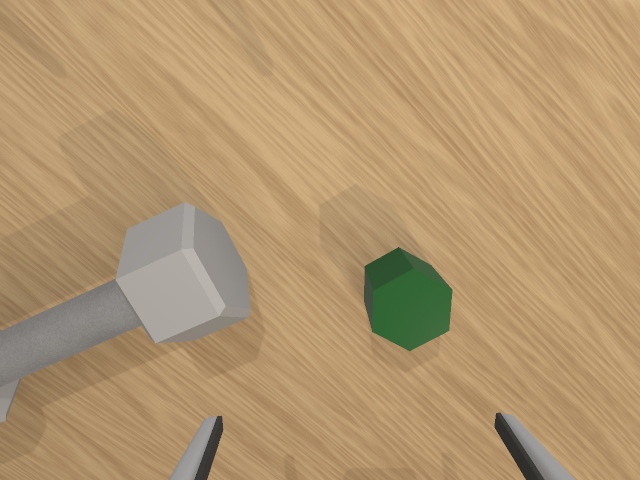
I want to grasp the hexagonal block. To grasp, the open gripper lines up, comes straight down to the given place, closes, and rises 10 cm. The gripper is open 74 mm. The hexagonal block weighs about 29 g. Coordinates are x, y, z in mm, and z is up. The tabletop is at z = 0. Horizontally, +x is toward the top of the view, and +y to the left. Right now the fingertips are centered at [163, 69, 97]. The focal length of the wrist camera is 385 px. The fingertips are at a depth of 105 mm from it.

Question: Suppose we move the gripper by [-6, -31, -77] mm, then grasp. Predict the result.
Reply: It's held firmly, and lifts cleanly.

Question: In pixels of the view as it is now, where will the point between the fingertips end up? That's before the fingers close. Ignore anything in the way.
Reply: [408, 313]

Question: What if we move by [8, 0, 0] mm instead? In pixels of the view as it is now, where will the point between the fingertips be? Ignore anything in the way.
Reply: [359, 395]

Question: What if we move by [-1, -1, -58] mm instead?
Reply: [348, 325]
